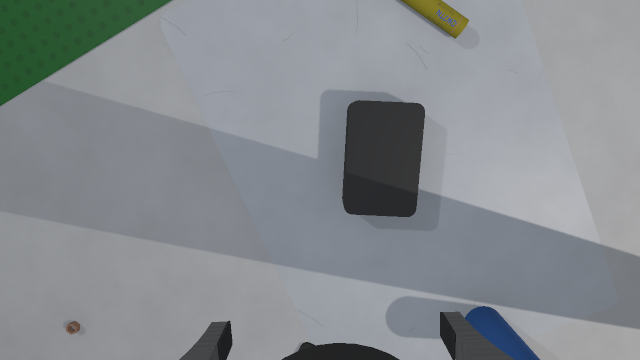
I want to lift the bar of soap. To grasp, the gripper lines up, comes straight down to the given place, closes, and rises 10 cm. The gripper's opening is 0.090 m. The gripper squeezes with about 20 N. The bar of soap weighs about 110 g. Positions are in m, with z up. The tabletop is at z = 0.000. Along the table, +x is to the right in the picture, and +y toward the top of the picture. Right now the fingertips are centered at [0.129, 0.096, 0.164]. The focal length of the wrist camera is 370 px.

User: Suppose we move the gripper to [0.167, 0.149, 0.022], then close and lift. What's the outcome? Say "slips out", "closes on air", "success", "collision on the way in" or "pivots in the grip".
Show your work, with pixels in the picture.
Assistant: Open fingertips: [321, 168] and [436, 163]
Their height above the table: 0.022 m
Way in: clear.
The fingers overlap it by 0.004 m from their tips.
Width at the pads: 0.058 m
Once gripped, the pads press on it about 5° from head-on.
Weight: about 110 g
Center of mass: [381, 158], 0.005 m horizontally from the middle of where it's gripped
The pads can hold that.
Answer: success

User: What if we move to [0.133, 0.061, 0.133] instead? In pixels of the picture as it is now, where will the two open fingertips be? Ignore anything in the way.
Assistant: [255, 359] and [424, 353]

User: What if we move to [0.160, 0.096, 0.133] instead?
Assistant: [306, 297] and [481, 290]

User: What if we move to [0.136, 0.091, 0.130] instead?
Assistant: [261, 303] and [431, 295]
